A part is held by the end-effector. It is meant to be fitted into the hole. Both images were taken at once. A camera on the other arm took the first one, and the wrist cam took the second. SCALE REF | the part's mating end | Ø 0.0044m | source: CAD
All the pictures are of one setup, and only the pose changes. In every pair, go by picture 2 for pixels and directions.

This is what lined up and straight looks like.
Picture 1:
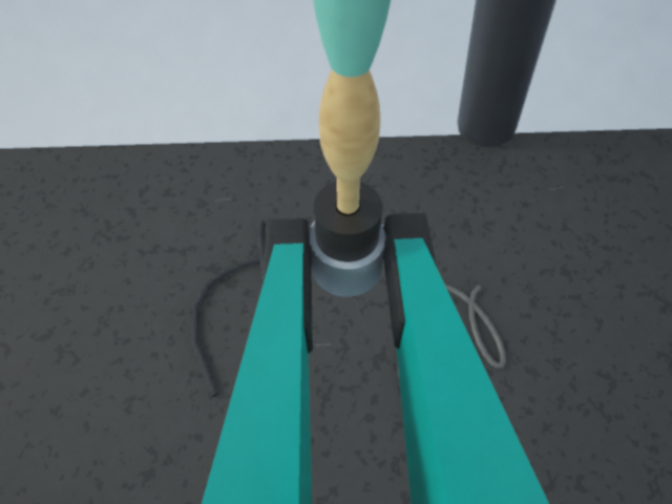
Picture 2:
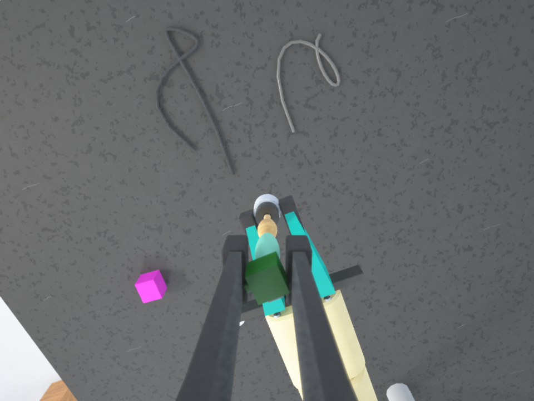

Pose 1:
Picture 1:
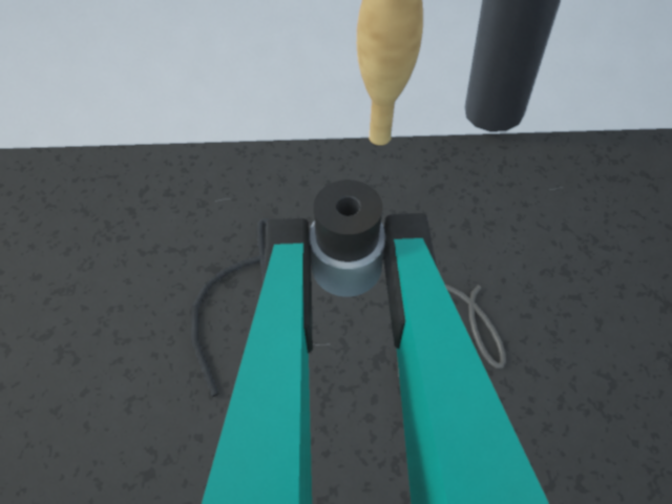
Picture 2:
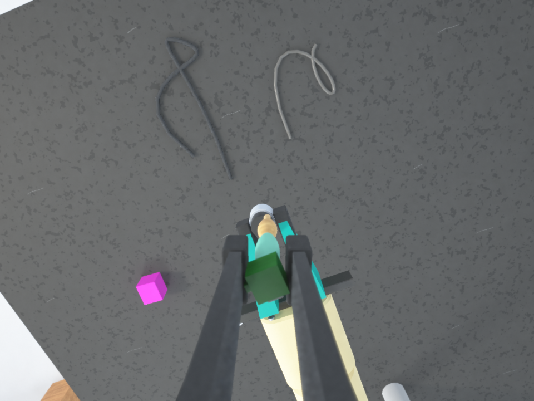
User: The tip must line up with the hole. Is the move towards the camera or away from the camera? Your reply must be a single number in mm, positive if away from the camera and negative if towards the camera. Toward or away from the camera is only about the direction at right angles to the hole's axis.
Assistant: +9.9

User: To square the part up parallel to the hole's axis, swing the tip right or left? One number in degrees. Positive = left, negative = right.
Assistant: 0

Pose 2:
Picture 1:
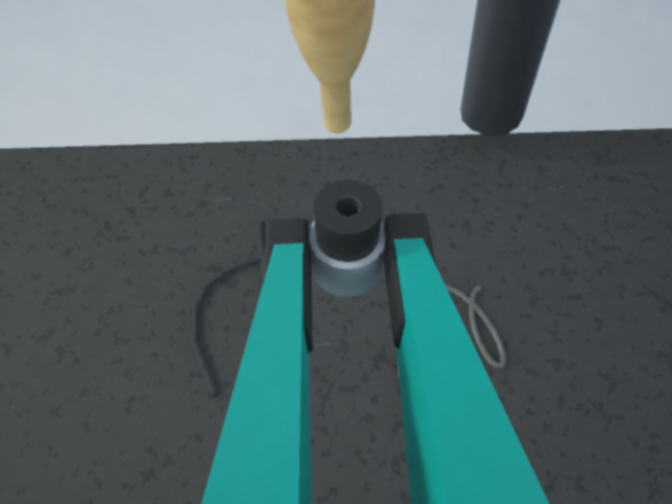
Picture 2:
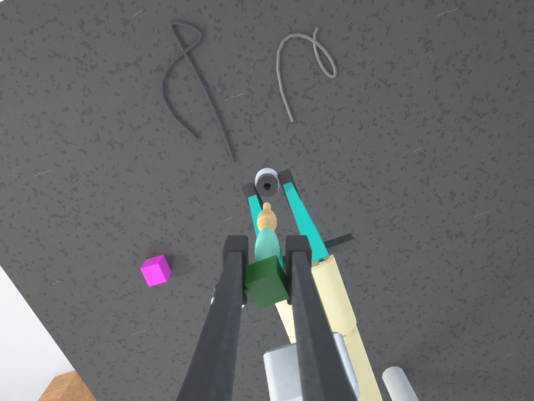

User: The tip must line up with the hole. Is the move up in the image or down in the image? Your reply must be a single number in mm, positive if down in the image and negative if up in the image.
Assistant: -5.5

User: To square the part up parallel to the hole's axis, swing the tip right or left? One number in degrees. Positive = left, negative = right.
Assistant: 0

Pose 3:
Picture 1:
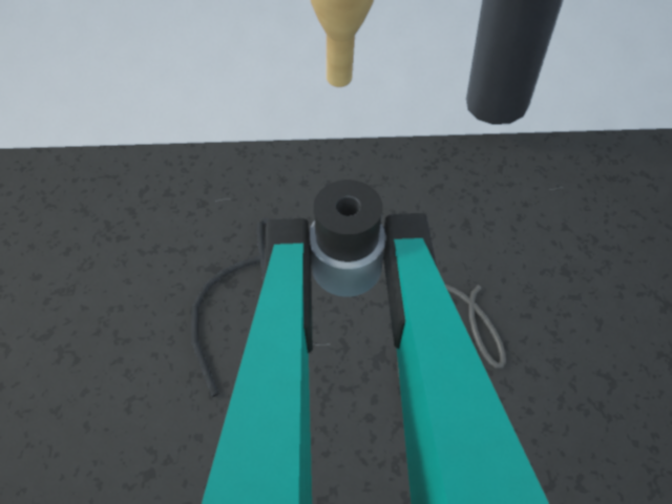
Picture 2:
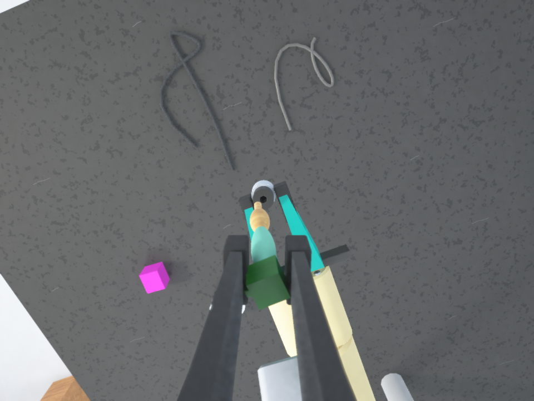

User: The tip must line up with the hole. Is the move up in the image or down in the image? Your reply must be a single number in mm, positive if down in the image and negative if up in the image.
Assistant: +3.8

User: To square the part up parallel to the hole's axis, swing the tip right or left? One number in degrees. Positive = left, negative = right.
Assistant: -4

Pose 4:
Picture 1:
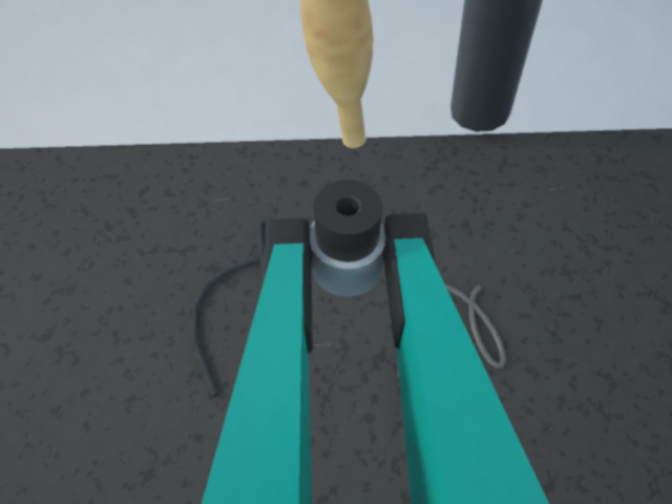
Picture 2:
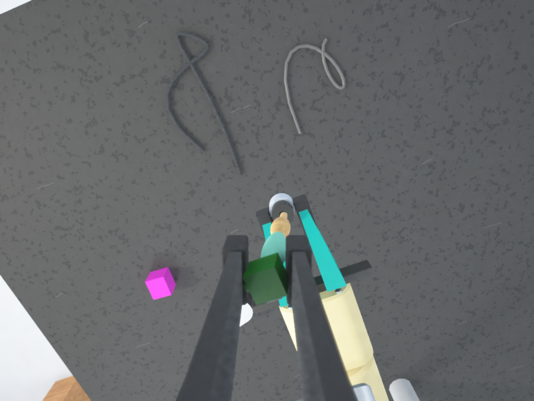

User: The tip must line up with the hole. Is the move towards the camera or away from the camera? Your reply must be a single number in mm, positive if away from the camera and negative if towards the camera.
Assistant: +4.3

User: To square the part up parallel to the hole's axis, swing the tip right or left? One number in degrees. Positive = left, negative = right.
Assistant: +8

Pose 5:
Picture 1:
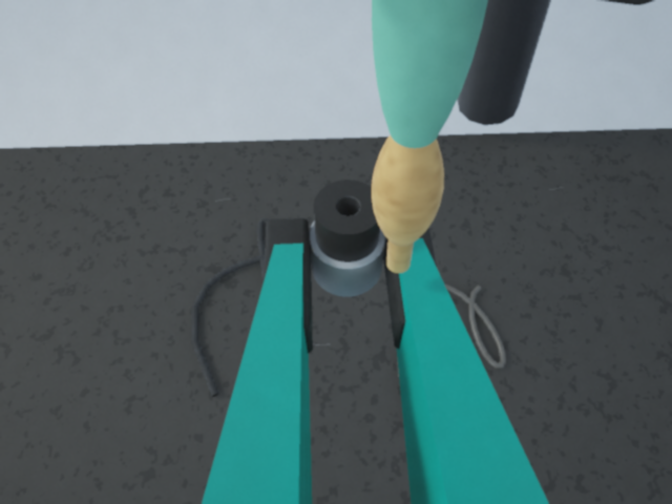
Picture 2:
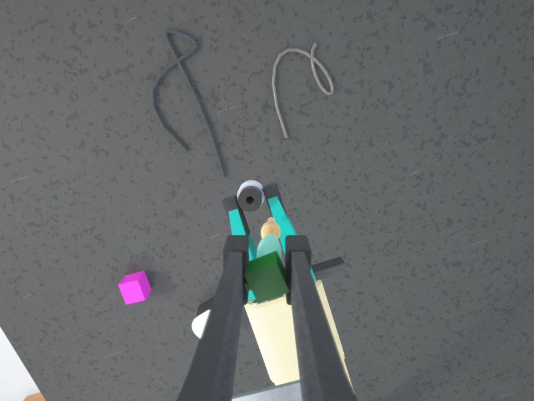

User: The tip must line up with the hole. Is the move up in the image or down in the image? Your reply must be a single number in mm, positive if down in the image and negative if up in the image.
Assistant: -12.1

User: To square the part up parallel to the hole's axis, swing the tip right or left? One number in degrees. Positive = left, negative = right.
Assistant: +2
